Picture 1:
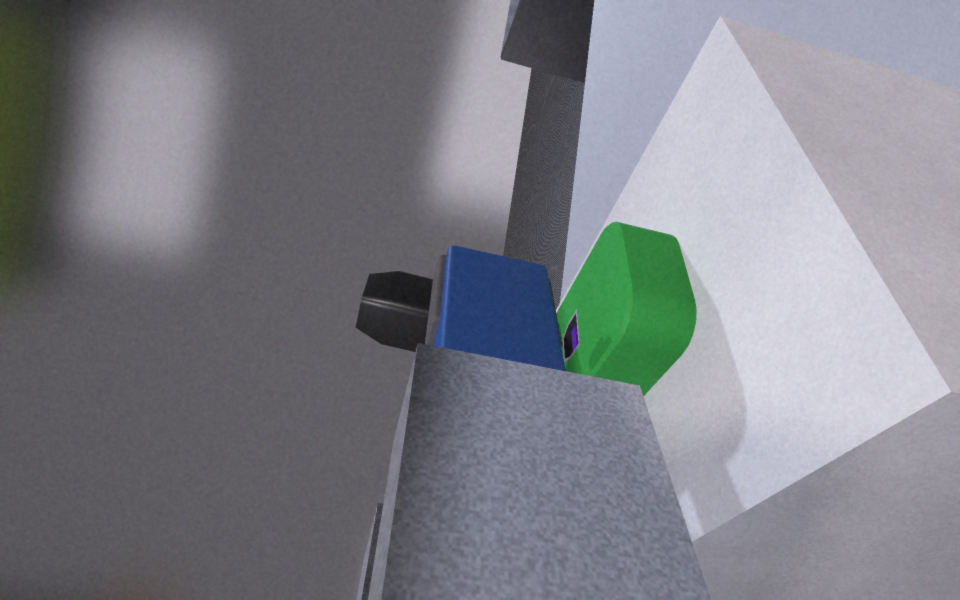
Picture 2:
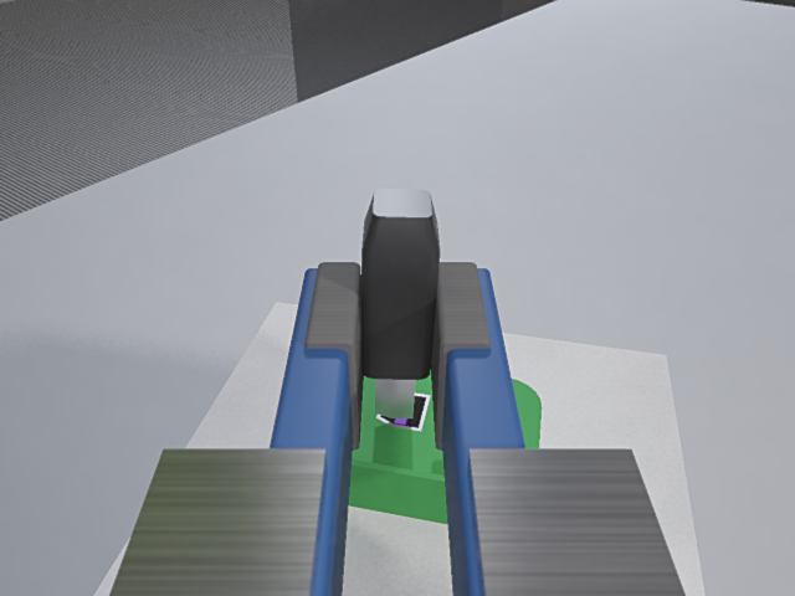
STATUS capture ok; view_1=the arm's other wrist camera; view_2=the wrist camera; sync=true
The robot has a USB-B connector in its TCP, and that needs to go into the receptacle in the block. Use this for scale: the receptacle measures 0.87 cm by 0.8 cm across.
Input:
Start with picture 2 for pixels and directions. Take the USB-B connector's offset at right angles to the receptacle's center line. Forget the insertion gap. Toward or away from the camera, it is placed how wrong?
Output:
Too much toward the camera

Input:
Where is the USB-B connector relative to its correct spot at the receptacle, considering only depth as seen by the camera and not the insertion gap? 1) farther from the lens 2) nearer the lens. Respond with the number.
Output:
2

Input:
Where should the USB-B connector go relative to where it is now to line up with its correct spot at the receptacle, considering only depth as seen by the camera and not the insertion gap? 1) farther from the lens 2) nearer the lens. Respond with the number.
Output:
1

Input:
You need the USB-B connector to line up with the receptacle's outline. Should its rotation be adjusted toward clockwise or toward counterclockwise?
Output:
It should be adjusted toward clockwise.

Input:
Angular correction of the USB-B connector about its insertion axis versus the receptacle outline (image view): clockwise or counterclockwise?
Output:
clockwise

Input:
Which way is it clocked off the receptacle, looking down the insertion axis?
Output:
Counterclockwise

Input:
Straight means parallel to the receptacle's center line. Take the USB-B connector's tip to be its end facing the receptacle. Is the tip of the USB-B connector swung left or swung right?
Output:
It's swung left.

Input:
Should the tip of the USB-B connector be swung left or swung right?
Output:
It should be swung right.

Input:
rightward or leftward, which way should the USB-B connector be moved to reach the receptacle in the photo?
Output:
rightward

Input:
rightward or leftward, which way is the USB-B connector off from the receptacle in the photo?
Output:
leftward

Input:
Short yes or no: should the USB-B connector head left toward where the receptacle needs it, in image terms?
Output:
No
